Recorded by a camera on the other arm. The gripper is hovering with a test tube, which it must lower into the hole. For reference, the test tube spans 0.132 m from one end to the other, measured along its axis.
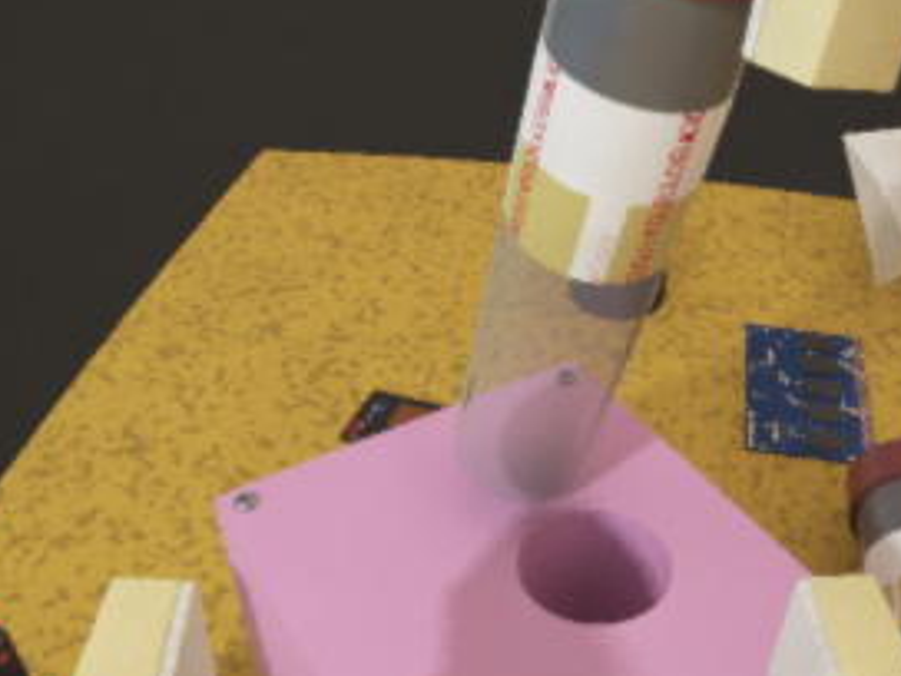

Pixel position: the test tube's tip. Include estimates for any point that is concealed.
(519, 447)
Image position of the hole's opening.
(594, 564)
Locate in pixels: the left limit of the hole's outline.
(516, 560)
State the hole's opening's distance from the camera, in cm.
20.4 cm
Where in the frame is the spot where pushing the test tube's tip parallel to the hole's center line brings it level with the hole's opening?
(518, 476)
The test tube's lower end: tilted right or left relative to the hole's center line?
left
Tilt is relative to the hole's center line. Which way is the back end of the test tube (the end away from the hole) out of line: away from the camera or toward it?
Toward it
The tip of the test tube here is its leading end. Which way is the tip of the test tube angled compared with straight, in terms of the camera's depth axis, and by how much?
Away from the camera, 15°
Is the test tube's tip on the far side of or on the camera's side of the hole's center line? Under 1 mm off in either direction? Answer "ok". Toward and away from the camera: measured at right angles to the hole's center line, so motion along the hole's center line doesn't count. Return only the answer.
far side
